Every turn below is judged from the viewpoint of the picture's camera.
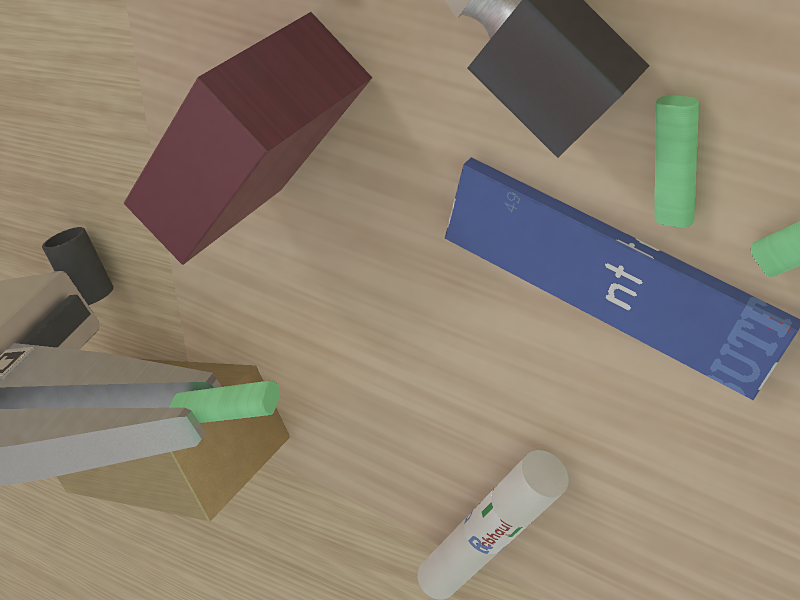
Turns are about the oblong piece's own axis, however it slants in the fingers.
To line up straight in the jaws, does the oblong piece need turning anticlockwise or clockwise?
clockwise
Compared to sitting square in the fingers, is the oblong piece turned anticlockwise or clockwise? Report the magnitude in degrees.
anticlockwise, 10.6°
